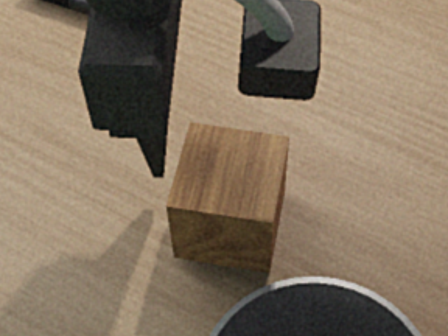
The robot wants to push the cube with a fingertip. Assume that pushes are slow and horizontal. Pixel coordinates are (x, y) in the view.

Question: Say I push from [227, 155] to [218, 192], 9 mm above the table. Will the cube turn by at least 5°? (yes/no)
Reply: yes
